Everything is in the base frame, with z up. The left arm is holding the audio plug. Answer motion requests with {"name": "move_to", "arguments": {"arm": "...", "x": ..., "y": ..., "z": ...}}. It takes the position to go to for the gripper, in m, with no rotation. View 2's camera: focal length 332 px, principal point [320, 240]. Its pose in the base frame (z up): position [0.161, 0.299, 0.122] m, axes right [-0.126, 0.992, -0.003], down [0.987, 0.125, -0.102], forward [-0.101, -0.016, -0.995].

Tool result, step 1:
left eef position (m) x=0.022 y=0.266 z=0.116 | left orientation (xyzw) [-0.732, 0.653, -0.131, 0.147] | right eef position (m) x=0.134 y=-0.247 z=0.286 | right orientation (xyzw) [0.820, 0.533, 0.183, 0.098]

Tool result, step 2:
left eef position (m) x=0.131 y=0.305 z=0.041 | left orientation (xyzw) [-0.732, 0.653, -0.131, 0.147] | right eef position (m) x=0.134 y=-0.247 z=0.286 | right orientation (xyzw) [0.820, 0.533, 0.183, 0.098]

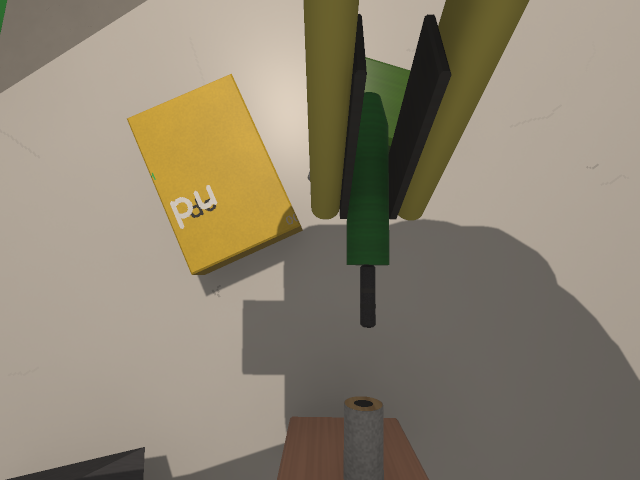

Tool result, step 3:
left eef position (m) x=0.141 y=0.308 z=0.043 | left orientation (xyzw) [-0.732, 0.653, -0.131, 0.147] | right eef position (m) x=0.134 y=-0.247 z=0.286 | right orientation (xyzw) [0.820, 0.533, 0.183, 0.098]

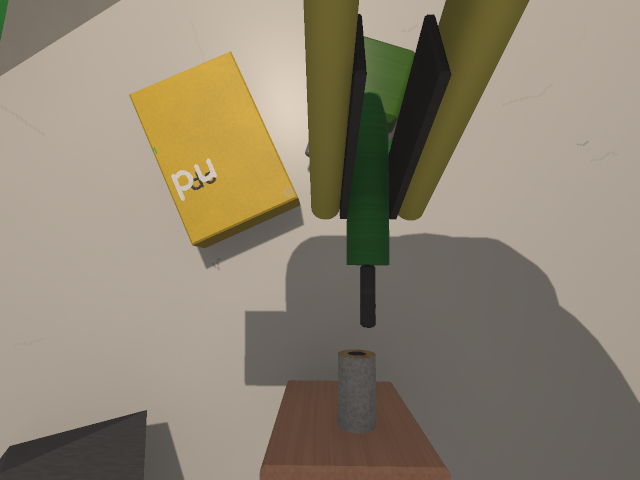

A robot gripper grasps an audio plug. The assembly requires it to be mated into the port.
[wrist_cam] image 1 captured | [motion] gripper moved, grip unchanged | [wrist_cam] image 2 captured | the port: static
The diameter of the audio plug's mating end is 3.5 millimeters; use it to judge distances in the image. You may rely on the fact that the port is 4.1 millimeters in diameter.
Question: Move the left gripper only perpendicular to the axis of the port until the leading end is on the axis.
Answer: {"name": "move_to", "arguments": {"arm": "left", "x": 0.141, "y": 0.305, "z": 0.044}}
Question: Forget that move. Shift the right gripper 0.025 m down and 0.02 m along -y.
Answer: {"name": "move_to", "arguments": {"arm": "right", "x": 0.134, "y": -0.267, "z": 0.261}}
